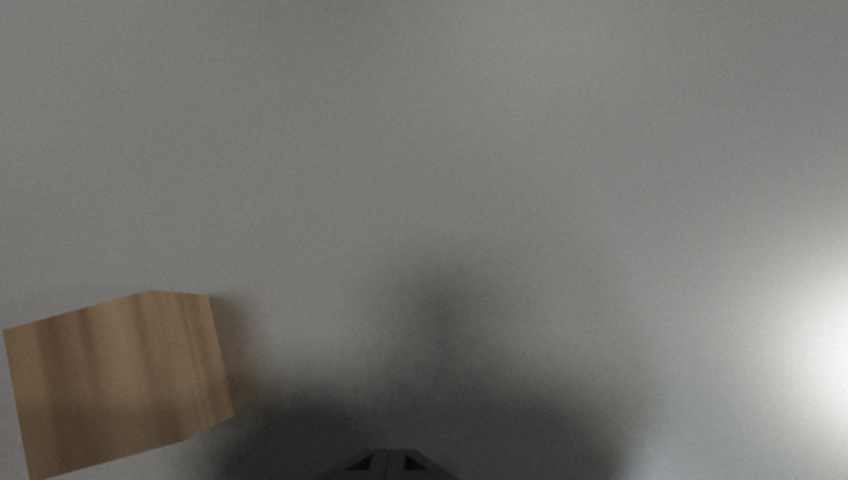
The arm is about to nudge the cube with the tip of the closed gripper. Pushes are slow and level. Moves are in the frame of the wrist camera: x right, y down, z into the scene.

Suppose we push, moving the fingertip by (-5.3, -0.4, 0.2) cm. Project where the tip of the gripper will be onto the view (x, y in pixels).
(110, 433)

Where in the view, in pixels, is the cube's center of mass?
(129, 377)

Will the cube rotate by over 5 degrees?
Yes.

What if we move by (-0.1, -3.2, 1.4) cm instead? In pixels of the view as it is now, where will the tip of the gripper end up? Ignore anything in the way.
(388, 285)

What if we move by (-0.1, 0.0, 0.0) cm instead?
(387, 460)
